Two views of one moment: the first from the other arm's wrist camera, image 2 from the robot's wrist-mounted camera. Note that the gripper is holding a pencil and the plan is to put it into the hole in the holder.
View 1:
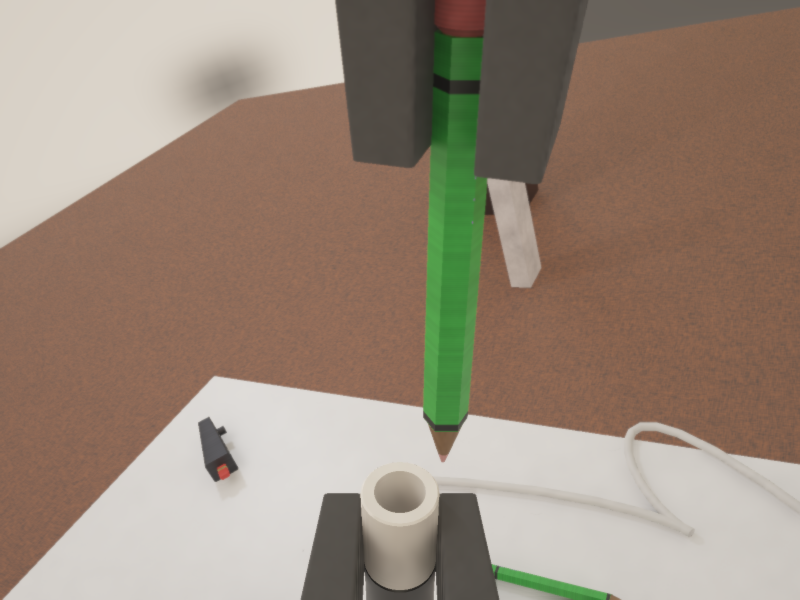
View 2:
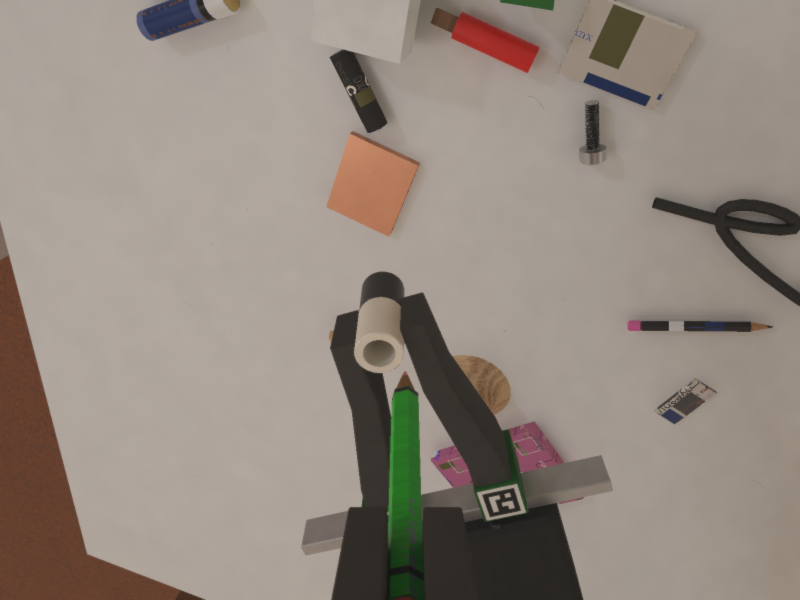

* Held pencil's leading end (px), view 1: (442, 460)
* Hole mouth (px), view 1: (399, 491)
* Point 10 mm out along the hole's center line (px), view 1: (399, 457)
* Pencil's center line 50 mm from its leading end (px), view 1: (455, 230)
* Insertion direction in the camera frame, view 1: [0.00, 0.82, 0.57]
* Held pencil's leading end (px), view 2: (405, 372)
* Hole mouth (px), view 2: (379, 353)
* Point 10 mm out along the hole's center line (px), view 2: (378, 372)
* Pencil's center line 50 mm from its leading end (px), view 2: (404, 499)
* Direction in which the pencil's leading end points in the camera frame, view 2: [0.01, -0.51, 0.86]
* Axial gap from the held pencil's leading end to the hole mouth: 11.0 mm
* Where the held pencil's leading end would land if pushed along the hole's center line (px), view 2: (405, 351)
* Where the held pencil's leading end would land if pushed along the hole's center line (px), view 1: (440, 498)

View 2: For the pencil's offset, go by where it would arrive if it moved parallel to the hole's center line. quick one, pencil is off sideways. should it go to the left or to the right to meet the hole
to the left

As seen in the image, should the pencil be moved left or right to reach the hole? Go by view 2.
Left

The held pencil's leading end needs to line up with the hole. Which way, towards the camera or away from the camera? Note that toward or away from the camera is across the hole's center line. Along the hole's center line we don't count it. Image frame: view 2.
Away

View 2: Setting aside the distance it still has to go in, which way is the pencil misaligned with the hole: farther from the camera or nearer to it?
Nearer
